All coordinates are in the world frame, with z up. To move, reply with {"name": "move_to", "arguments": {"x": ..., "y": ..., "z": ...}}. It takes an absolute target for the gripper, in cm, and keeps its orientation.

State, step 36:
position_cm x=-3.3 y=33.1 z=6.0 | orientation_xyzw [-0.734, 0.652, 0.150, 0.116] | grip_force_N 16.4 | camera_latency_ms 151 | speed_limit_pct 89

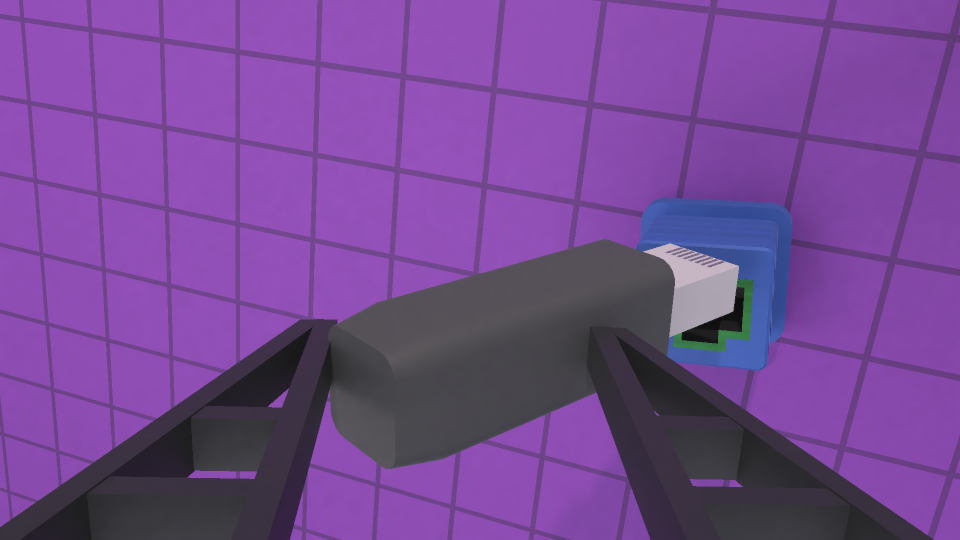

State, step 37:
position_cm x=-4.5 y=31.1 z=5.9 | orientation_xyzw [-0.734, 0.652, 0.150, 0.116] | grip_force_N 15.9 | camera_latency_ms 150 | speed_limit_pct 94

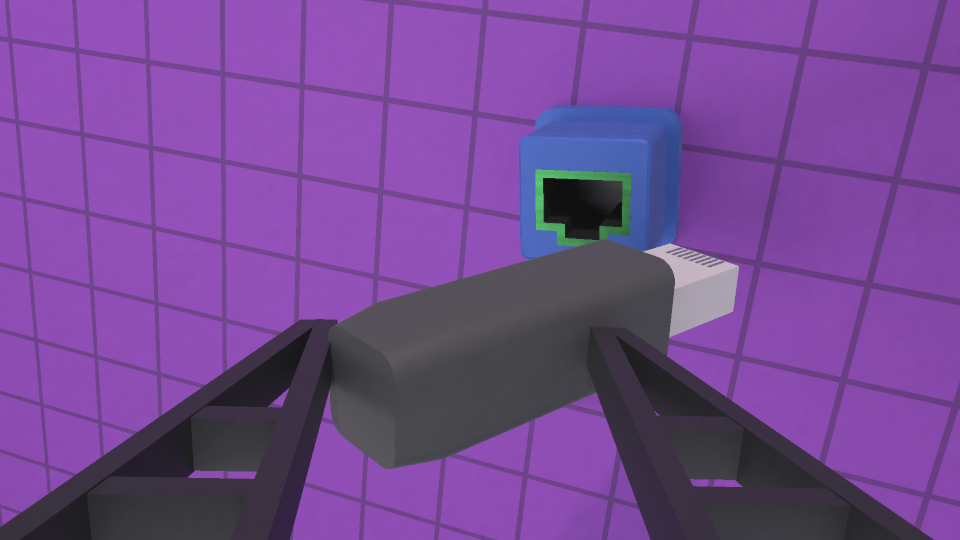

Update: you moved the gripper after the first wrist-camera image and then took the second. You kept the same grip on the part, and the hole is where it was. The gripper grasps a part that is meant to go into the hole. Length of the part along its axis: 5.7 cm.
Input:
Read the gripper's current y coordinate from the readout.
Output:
31.1 cm
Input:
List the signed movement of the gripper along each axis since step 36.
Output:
x=-1.2 y=-2.0 z=-0.1
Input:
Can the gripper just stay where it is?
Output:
{"name": "move_to", "arguments": {"x": -4.5, "y": 31.1, "z": 5.9}}
